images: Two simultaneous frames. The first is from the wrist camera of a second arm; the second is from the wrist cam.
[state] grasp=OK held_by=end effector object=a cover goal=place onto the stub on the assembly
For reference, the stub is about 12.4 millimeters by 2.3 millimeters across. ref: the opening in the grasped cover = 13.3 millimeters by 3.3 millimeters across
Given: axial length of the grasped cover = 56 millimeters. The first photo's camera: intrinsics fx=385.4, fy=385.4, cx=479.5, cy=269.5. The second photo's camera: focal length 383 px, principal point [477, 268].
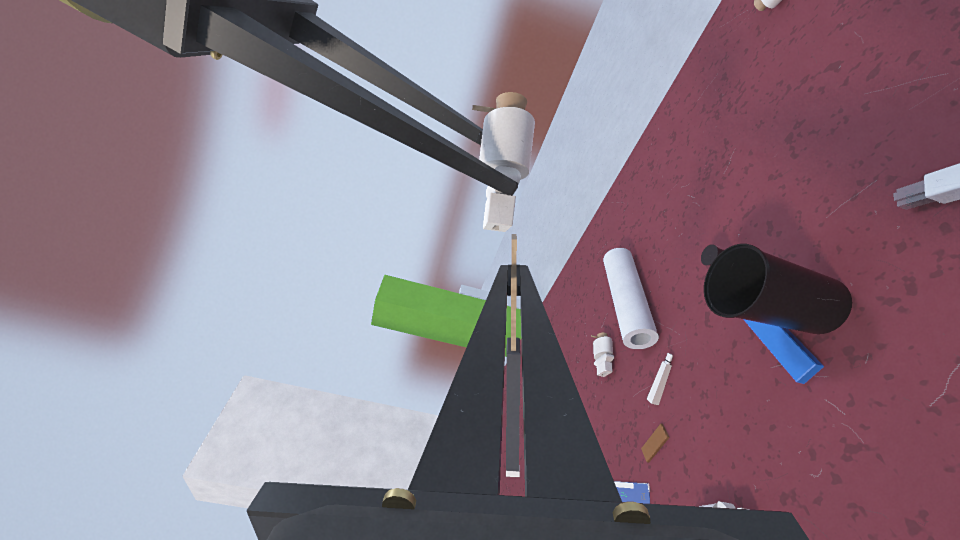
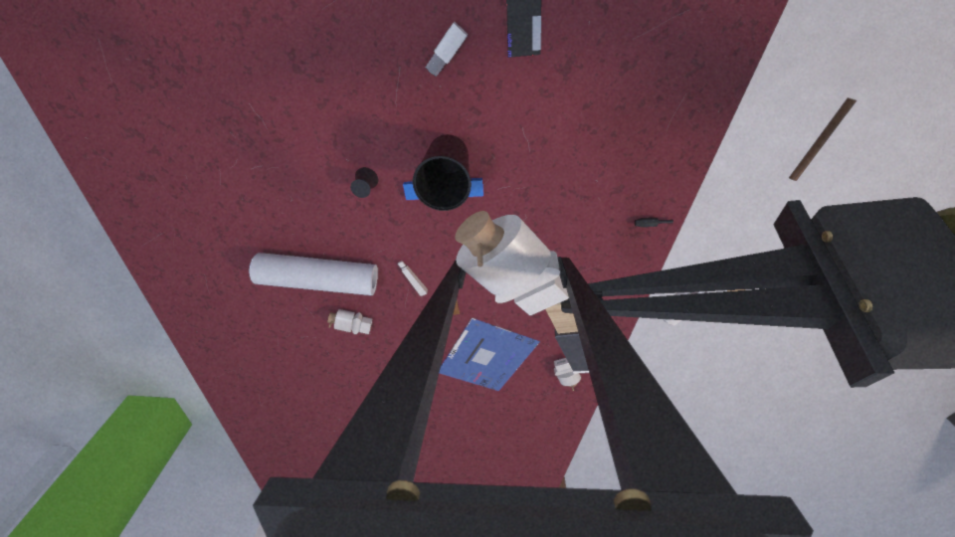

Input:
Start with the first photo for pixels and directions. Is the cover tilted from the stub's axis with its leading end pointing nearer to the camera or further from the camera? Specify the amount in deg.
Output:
Nearer, 18°
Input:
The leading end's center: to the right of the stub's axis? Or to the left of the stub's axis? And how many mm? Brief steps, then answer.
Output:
Leading end at [496, 227], stub at [514, 236]
Gap along the axis ≈ 3.8 mm
Pushed straight on, it lands at [496, 236]
Its miss has a component of 17.3 px to the left
Scale that way ≈ 2.31 px/mm
Offset = 17.3 / 2.31 = 7.5 mm
=> Left, 7.5 mm
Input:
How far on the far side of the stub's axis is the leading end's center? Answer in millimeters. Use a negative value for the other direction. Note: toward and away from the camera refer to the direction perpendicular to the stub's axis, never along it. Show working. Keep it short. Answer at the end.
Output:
The first photo: leading end at [496, 227], stub at [514, 236]
The second photo: leading end at [547, 298], stub at [549, 288]
Let g be the gap along the axis, d the offset away from the first photo's camera, and s the offset to the right in the first photo
s ≈ -7.5 mm
In the first photo it looks 3.8 mm out along the axis: 0.98 g + 0.19 d = 3.8
In the second photo it looks -2.7 mm across the axis (right is positive): -0.96 d + 0.28 s = -2.7
Solving: g = 3.8 mm, d = 0.6 mm
=> 0.6
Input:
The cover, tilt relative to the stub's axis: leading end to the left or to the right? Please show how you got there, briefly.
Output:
Leading end at [496, 227]
50 mm back along its center line: [510, 114]
If it were straight, that would be at [496, 102]
The difference has a component of 13.7 px to the right
At about 2.4 px/mm, that's 13.7 / 2.4 = 5.7 mm
Its rear end leans asin(5.7 / 50) = 7° that way, so its leading end points to the left
=> Left
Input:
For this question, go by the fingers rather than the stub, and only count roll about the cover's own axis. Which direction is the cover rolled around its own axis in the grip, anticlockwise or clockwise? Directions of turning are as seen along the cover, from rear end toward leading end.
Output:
Anticlockwise
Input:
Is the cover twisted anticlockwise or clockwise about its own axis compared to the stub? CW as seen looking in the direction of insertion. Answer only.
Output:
Anticlockwise
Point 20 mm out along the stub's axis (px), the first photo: [514, 189]
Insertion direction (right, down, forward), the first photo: [0.02, 0.96, 0.27]
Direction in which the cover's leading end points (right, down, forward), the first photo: [-0.12, 0.99, -0.03]
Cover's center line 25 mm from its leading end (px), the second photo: [517, 269]
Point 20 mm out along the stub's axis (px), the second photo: [539, 266]
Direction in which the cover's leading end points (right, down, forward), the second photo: [0.62, 0.54, 0.57]
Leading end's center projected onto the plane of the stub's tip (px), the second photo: [549, 302]
